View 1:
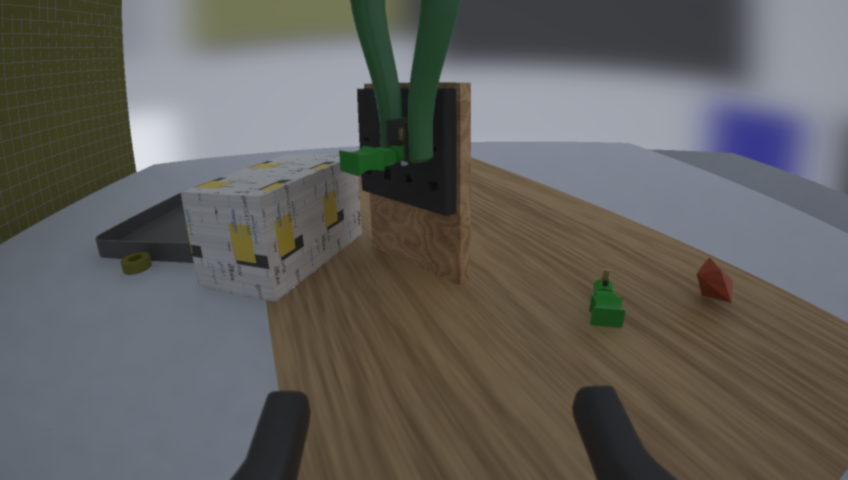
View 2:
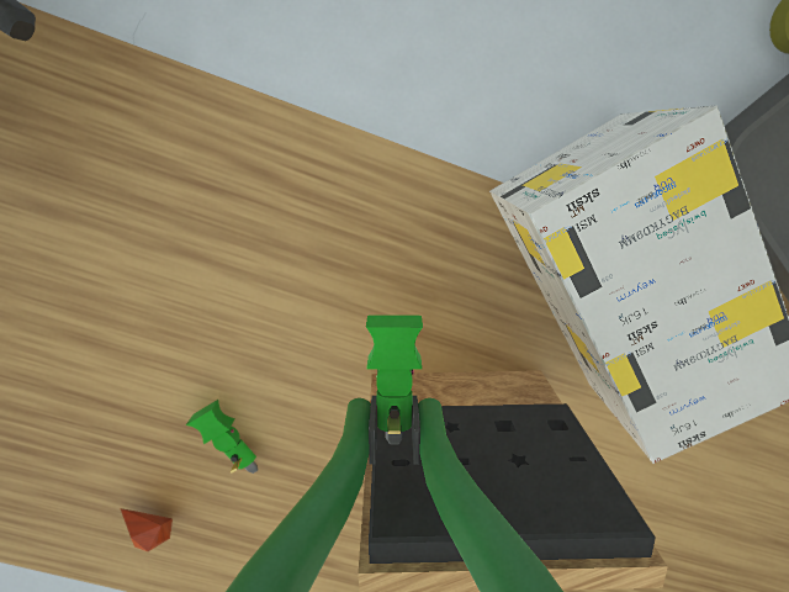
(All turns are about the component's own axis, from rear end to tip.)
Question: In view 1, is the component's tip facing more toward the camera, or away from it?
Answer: away
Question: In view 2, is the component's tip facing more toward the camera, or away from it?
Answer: away
